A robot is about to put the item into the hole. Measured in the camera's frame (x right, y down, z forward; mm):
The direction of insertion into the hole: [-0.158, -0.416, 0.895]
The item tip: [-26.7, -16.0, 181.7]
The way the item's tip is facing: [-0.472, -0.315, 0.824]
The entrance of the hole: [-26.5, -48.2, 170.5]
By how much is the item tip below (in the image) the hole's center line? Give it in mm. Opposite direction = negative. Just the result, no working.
33.9

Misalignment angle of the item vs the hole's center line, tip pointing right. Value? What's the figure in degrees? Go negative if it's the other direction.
-19

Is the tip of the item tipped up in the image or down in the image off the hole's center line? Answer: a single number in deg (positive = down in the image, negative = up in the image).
4
